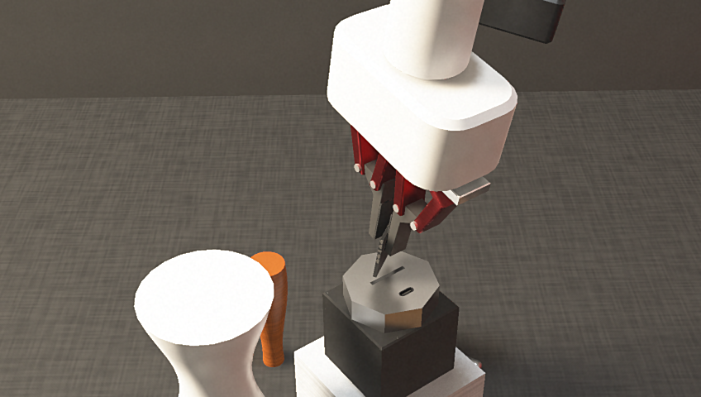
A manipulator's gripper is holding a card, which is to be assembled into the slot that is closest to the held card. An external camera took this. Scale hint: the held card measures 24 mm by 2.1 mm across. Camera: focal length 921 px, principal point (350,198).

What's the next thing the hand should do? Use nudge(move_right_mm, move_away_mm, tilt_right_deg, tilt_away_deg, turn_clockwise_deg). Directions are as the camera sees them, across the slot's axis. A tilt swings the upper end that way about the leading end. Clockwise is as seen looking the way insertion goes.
nudge(3.7, -4.8, -7, 7, 32)
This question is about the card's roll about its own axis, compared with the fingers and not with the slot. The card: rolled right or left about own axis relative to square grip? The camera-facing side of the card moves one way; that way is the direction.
Right
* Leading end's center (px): (381,263)
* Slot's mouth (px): (387,275)
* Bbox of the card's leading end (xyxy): [372, 249, 390, 277]
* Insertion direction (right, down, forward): [0.01, 0.80, 0.61]
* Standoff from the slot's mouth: 5 mm
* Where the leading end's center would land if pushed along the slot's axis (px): (381,269)
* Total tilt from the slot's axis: 10°
